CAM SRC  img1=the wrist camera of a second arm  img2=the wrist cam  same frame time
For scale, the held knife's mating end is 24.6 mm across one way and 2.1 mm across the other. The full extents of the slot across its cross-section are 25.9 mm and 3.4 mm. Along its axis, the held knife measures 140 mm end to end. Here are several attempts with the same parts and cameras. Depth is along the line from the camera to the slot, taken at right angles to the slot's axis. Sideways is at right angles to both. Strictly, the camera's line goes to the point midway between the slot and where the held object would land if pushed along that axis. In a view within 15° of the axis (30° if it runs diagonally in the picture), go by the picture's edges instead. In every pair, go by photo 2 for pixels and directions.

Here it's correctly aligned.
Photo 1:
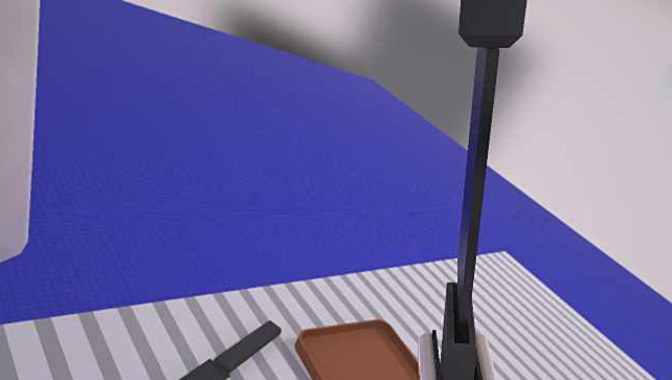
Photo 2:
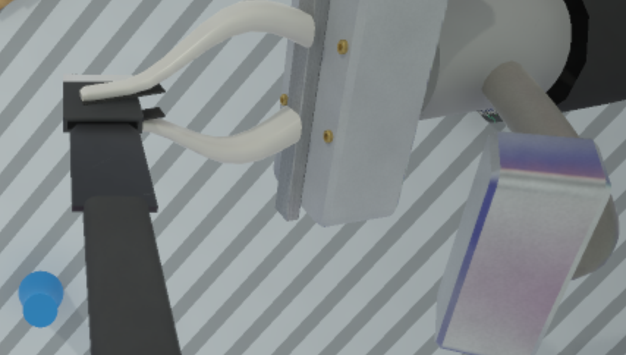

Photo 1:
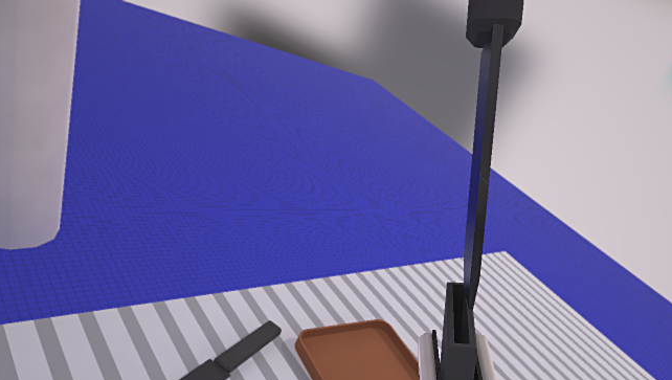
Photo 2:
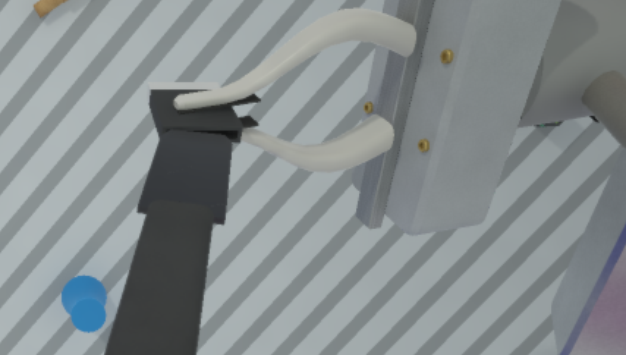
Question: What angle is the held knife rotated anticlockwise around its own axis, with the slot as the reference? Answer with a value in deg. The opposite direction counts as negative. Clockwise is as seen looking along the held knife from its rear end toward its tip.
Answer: 0

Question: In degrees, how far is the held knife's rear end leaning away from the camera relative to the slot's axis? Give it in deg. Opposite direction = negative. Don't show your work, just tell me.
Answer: -8

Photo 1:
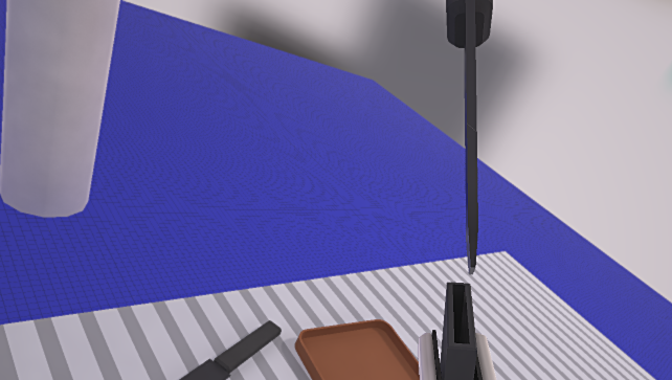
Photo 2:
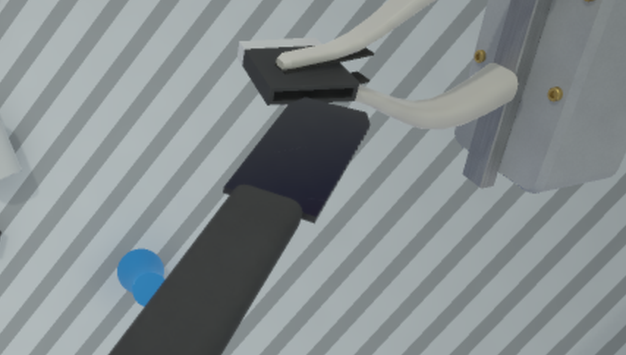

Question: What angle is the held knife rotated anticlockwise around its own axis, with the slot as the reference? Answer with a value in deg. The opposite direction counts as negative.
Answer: -3

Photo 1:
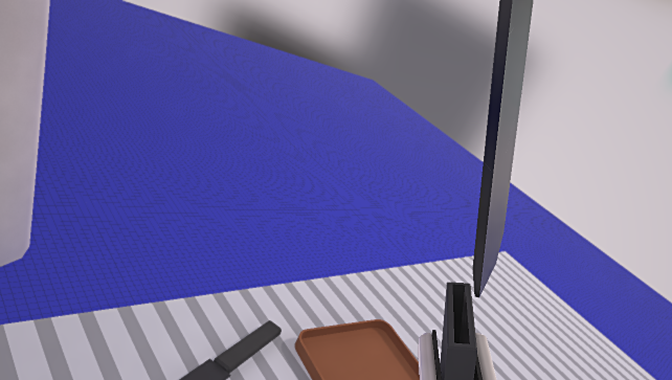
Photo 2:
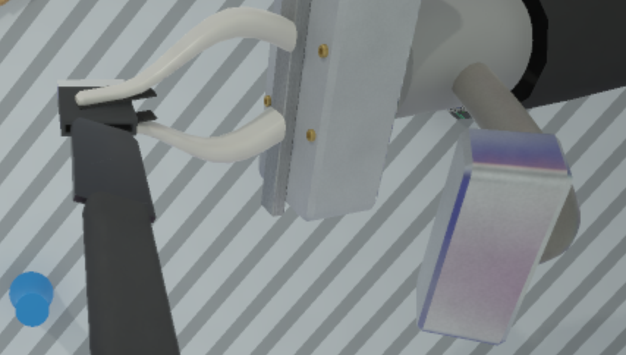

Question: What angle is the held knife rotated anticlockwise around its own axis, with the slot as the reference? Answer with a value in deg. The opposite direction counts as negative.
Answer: -17

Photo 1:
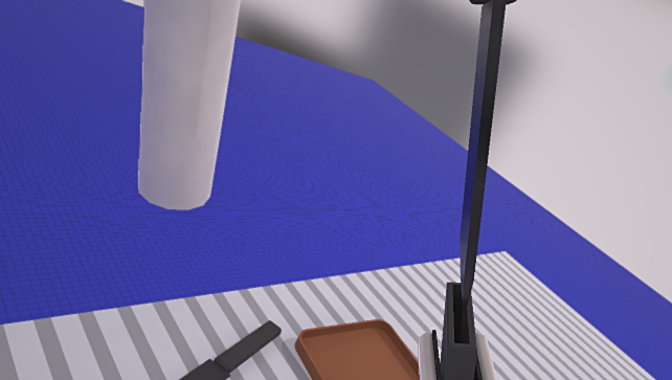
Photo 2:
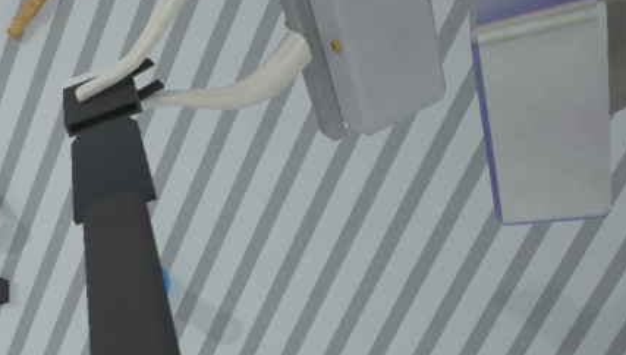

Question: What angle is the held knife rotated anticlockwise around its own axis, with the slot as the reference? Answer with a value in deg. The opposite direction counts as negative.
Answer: 0

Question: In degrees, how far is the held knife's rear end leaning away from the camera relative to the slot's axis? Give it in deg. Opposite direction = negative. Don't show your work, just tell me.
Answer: 0

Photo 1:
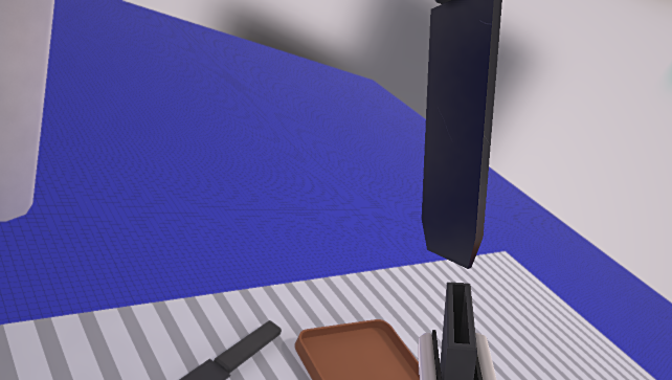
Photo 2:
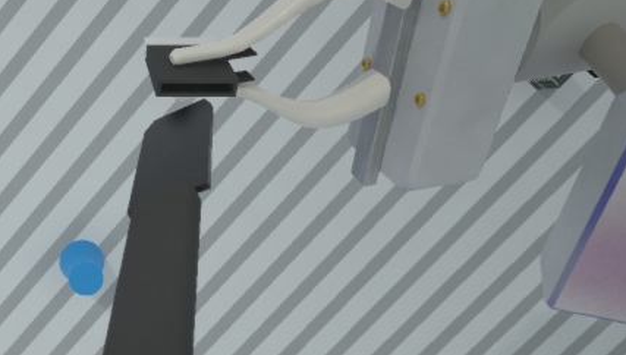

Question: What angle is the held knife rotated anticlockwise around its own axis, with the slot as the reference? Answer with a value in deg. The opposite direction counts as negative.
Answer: 32
